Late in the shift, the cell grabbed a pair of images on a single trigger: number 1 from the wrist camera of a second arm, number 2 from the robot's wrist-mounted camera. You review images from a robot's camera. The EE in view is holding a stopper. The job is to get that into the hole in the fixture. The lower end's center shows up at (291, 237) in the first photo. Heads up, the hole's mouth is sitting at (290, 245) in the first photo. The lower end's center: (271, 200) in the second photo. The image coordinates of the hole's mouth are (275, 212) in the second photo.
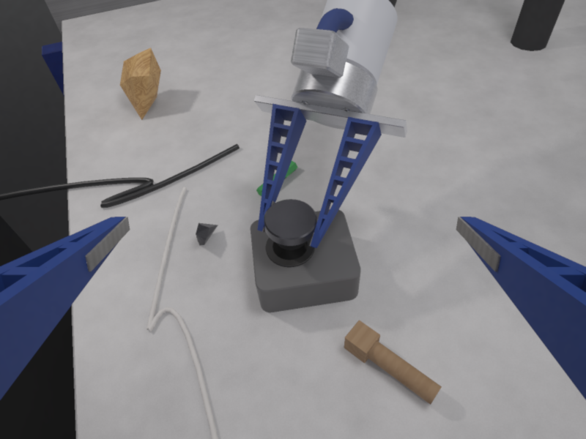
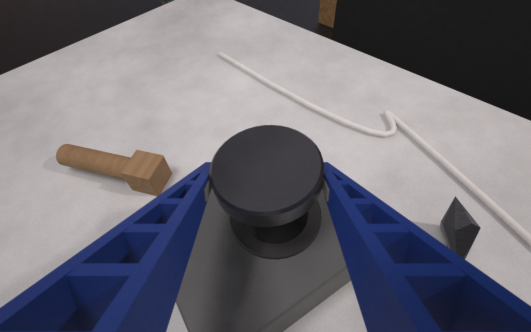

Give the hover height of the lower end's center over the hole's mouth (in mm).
10.7
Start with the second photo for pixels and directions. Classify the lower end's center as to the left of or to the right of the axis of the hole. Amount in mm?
1.3 mm left
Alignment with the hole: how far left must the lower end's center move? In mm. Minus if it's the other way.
-1.3
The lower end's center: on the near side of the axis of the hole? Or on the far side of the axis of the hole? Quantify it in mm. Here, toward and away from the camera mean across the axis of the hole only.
0.3 mm to the near side
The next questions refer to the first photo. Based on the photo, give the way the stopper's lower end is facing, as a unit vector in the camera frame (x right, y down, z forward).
[0.02, 0.64, 0.77]
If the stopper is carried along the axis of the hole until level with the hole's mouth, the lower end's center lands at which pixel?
(291, 245)
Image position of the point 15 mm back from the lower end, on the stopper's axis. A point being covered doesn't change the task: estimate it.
(290, 225)
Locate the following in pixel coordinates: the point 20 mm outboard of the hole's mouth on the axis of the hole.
(288, 229)
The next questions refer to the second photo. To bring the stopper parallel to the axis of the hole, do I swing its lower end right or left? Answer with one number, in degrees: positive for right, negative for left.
-2.7
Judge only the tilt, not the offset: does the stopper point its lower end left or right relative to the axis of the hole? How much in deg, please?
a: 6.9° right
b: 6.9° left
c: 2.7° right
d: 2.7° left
c
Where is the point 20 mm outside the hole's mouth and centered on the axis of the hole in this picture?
(273, 187)
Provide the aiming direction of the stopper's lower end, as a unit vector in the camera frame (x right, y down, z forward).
[0.09, 0.62, 0.78]
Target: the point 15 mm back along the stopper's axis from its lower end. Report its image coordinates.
(267, 179)
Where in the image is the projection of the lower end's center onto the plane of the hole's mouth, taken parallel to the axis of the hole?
(272, 213)
